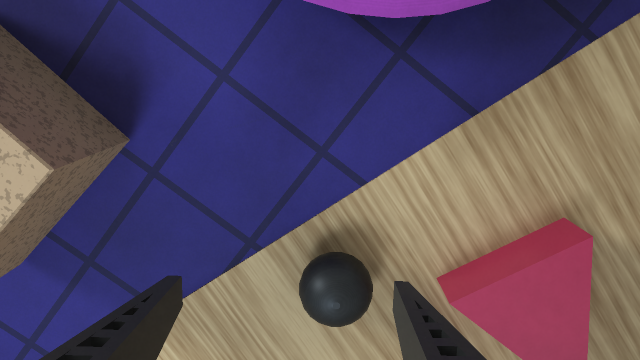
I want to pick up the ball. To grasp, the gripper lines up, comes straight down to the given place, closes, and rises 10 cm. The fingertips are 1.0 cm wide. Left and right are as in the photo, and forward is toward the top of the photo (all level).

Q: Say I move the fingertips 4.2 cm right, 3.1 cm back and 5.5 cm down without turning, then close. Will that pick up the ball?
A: No

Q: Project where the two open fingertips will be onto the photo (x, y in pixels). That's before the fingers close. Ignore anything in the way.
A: (324, 305) and (477, 308)

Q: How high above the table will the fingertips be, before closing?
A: 1.7 cm
